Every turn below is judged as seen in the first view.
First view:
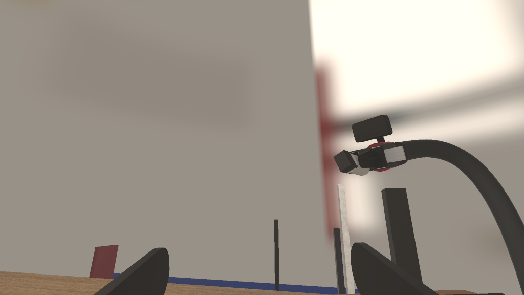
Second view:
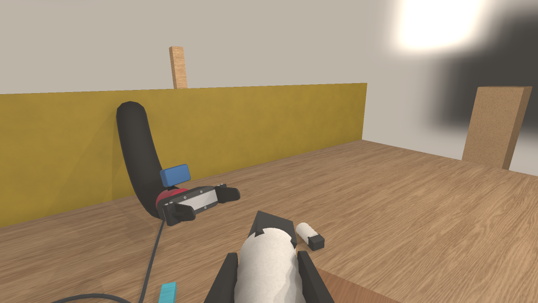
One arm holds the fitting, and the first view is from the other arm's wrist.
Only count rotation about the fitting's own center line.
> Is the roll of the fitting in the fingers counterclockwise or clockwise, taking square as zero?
Counterclockwise

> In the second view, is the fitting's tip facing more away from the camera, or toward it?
Away
